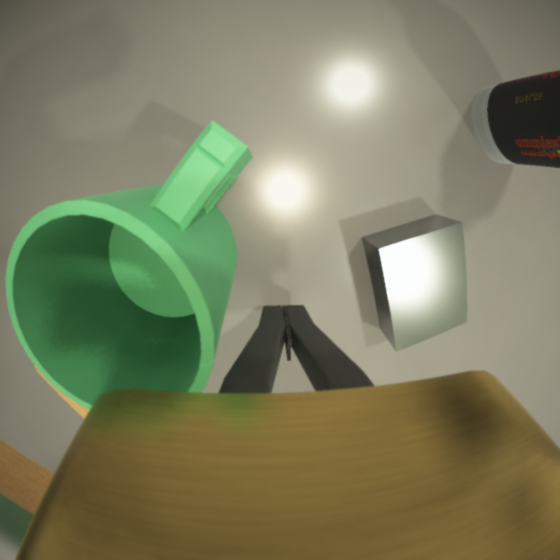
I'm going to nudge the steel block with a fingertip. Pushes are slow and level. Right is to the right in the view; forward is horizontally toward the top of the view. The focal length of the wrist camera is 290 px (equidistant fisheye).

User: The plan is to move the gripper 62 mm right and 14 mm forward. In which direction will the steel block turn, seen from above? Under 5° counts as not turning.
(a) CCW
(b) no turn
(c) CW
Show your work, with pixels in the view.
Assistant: The push goes from (283, 314) to (404, 284).
In the view, it goes mostly right.
The center of mass is at (419, 281).
The push's line passes through the center of mass.
Pushing right, through the center of mass, slides it with almost no turn.
Answer: b

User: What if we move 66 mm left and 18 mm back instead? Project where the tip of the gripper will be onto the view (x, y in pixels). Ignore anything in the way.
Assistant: (161, 345)

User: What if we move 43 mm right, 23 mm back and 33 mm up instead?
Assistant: (382, 387)

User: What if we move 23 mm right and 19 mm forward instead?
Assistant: (333, 276)

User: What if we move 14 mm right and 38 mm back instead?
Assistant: (308, 373)

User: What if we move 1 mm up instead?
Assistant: (283, 315)

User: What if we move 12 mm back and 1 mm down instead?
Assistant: (283, 334)

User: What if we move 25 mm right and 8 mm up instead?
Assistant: (337, 320)
